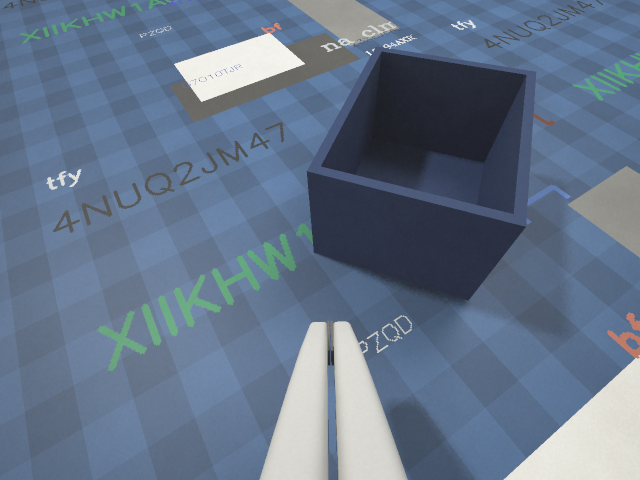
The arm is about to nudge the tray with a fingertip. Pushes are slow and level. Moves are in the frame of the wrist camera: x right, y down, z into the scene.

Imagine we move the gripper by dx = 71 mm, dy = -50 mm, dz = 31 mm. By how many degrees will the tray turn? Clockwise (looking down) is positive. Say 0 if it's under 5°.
-28

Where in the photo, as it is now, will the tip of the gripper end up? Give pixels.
[507, 182]

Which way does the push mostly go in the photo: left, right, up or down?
right

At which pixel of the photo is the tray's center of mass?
[417, 174]

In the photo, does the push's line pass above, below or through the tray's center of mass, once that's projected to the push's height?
Below it
